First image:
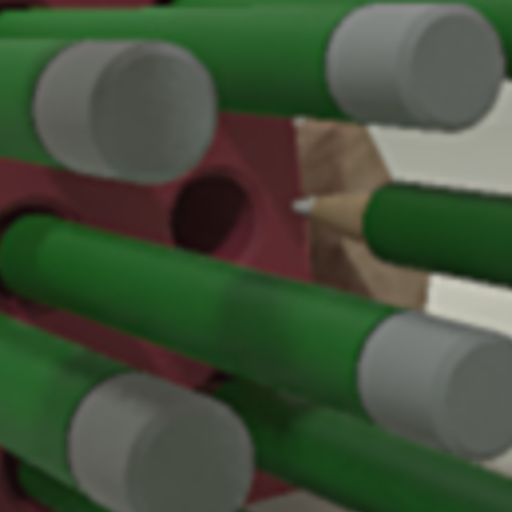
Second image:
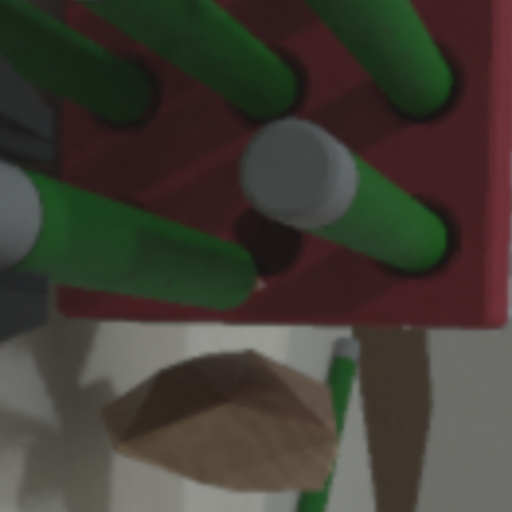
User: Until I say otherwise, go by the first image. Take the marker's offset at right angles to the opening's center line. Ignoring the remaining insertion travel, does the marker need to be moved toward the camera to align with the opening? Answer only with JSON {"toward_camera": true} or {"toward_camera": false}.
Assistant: {"toward_camera": true}

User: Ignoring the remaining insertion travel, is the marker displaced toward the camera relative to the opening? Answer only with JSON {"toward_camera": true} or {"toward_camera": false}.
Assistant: {"toward_camera": false}

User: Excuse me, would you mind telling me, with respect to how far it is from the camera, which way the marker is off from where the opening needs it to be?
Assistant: Too far from the camera

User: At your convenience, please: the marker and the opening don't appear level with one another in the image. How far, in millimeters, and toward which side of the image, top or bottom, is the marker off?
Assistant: Toward the top, 5.0 mm
